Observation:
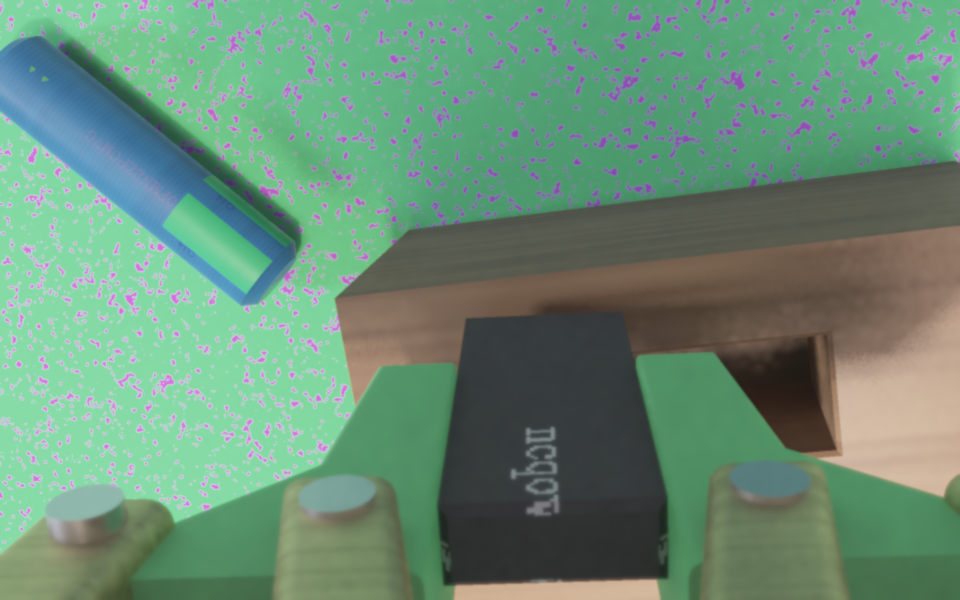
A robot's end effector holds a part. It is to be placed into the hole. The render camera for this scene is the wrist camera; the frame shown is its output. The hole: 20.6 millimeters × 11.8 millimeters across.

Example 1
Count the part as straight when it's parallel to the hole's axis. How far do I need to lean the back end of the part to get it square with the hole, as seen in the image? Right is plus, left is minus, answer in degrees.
-7°
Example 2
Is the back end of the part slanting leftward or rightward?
It slants rightward.
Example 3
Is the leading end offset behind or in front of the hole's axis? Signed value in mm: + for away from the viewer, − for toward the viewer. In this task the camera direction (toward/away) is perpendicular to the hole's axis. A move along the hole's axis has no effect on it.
-5
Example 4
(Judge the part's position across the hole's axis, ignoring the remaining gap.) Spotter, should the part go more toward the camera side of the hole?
No
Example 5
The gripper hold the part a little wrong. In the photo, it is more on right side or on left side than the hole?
Left side
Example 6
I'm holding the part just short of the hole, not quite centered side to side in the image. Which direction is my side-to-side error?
Leftward.
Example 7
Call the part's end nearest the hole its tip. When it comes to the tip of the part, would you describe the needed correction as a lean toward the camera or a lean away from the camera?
Away
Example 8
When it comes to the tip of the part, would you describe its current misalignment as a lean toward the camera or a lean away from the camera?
Toward
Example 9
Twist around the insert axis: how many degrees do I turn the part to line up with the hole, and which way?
6°, counterclockwise
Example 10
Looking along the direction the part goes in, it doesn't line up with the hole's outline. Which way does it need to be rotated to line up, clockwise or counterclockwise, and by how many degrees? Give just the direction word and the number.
counterclockwise 6
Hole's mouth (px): [723, 404]
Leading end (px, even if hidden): [544, 342]
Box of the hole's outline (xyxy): [610, 336, 837, 469]
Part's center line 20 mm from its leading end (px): [548, 429]
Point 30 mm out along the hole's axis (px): [743, 549]
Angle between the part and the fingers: 0 deg
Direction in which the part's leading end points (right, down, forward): [0.04, -0.31, 0.95]
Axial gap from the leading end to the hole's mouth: 2 mm
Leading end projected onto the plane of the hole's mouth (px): [547, 336]
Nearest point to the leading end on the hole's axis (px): [724, 412]
